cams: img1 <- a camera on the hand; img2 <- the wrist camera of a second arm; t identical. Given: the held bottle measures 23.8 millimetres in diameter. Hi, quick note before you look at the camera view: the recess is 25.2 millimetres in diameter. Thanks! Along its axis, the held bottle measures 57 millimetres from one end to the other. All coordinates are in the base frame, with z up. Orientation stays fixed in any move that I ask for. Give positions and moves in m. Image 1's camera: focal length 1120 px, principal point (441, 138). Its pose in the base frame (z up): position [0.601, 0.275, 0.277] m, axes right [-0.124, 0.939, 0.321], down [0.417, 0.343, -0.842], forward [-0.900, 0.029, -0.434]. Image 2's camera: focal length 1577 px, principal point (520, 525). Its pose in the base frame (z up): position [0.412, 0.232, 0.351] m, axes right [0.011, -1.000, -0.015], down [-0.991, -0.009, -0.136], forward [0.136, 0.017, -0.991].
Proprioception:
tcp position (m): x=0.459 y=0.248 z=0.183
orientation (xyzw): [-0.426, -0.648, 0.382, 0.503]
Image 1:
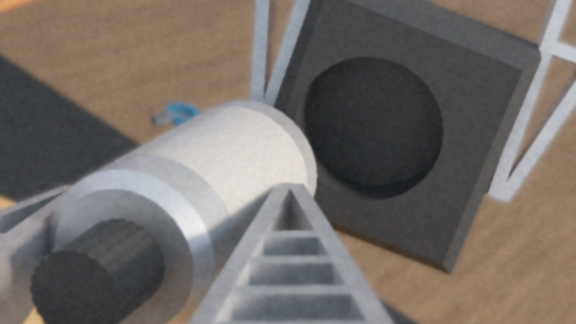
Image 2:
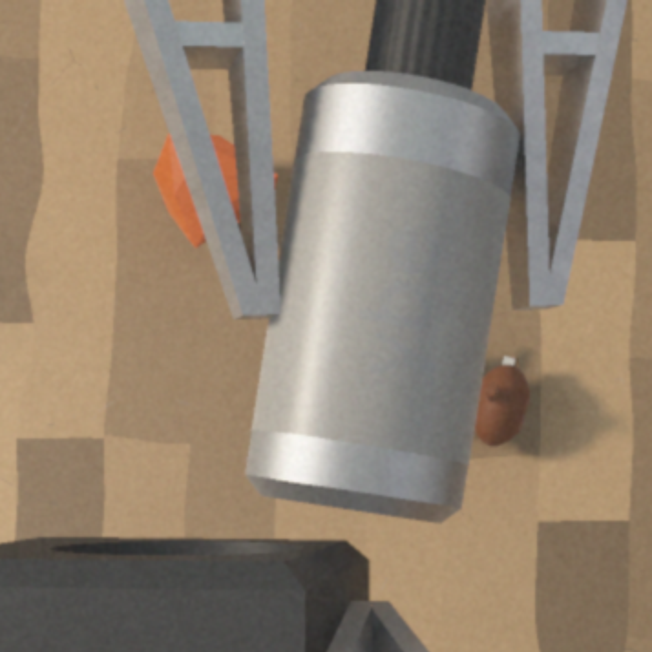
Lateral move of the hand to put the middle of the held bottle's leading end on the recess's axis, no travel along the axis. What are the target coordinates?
x=0.457 y=0.264 z=0.195
